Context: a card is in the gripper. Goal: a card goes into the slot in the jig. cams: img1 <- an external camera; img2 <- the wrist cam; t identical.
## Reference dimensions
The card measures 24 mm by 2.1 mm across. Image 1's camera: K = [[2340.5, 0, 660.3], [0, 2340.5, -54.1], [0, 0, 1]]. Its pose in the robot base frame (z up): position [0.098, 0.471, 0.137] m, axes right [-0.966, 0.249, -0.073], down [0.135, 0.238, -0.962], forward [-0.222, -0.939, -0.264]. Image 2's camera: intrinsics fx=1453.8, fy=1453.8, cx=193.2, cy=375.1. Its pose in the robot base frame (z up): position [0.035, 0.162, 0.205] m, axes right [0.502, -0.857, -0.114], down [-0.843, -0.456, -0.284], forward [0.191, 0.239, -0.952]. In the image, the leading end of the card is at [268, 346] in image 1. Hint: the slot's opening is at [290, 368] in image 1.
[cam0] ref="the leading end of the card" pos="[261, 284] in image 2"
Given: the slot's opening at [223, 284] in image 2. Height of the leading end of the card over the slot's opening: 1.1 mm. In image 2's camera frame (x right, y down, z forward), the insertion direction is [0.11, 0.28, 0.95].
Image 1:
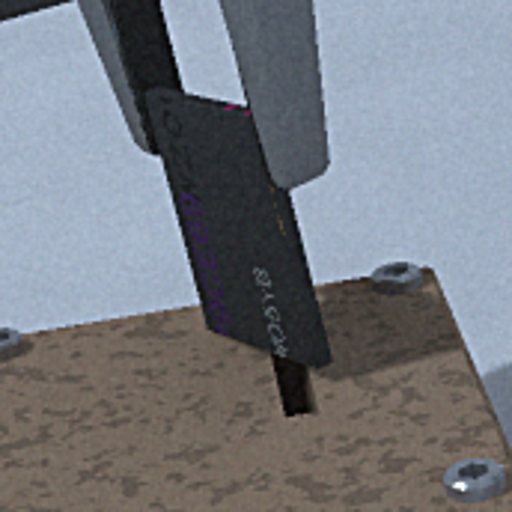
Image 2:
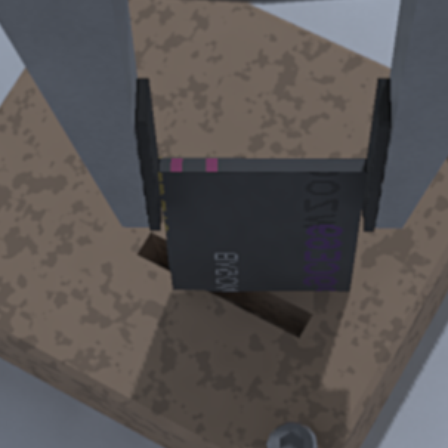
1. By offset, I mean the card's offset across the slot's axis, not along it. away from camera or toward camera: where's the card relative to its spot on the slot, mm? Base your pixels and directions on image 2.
toward camera, 2 mm

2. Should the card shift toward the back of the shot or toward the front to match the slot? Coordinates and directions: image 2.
Toward the back

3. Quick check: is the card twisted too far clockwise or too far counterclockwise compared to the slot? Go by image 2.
counterclockwise

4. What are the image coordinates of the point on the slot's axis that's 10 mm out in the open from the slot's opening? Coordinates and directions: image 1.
[281, 290]

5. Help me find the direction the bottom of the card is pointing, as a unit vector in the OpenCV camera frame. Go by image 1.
[0.19, 0.94, 0.27]

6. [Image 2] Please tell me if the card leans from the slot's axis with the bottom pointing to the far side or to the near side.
Near side

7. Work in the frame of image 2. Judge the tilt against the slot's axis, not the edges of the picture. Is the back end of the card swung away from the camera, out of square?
Yes

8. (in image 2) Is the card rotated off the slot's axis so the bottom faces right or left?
Left

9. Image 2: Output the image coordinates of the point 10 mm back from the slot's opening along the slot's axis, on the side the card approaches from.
[216, 257]

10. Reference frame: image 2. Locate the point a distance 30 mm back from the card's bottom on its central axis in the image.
[262, 173]

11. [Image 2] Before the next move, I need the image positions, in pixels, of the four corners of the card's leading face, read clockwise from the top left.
[173, 277], [350, 278], [350, 292], [172, 291]

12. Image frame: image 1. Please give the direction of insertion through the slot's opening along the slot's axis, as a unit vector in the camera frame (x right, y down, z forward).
[0.07, 0.96, 0.26]

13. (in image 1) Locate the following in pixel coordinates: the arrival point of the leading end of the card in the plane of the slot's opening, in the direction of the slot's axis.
[269, 354]

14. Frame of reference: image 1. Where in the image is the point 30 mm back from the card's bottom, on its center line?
[208, 116]

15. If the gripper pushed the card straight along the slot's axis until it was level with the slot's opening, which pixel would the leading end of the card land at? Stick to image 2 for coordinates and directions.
[261, 287]

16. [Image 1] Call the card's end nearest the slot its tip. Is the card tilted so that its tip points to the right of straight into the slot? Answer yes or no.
yes

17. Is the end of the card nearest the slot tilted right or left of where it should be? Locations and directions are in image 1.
right

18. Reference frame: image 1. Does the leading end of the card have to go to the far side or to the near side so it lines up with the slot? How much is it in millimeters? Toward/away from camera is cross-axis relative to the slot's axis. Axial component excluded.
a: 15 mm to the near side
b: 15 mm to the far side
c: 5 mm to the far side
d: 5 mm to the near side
d

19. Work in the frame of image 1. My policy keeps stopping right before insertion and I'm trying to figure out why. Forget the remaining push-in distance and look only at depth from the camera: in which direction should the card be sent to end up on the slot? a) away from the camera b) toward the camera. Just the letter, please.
b

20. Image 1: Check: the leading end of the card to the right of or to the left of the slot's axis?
Left

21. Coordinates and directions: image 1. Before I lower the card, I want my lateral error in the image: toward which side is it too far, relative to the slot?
The left.
